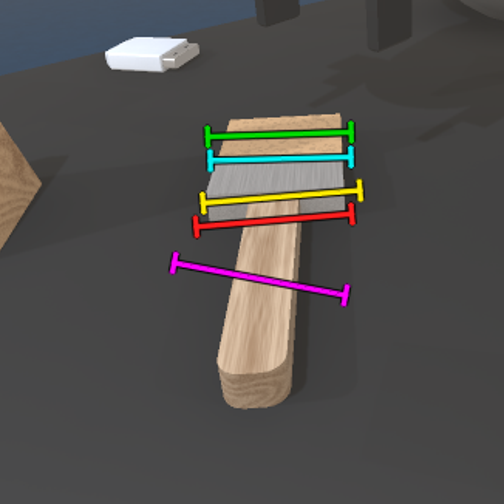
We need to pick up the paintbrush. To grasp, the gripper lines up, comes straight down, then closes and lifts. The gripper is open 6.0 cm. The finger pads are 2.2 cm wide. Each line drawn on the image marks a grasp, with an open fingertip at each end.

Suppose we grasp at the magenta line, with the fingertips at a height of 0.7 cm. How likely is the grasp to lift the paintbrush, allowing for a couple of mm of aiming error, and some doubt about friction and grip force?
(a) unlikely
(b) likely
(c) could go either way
b
